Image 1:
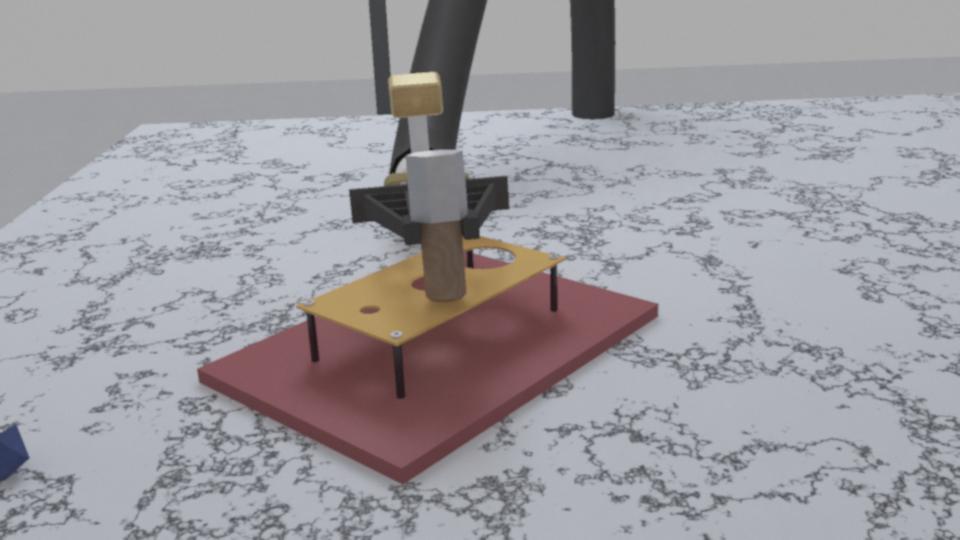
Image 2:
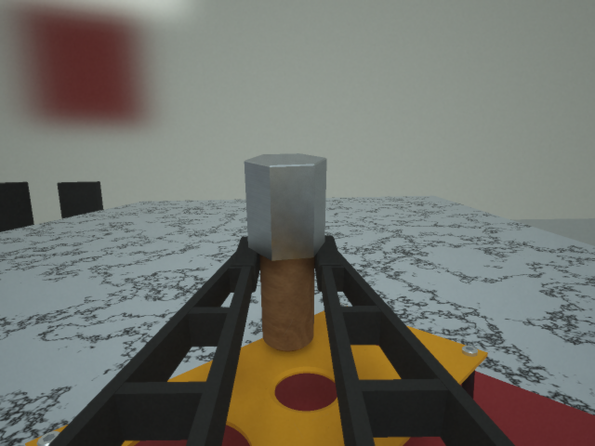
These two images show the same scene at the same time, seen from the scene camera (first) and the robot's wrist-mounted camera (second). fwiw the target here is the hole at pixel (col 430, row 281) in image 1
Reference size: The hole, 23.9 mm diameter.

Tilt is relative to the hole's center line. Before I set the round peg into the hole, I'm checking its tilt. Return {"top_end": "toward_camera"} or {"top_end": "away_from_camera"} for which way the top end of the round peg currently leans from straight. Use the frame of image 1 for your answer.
{"top_end": "away_from_camera"}
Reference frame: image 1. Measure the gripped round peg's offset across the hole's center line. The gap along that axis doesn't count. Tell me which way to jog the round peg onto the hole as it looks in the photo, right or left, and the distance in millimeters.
Left, 9 millimeters
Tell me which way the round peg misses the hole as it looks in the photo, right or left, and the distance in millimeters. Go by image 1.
Right, 9 millimeters
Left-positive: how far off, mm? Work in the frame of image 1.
-9 mm
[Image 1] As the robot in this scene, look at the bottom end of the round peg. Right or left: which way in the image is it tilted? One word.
right
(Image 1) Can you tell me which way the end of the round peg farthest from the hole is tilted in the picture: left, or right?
Left
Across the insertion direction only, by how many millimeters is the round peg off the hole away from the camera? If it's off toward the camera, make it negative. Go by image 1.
-33 mm
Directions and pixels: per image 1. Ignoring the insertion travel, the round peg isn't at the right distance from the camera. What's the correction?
Move it farther from the camera.
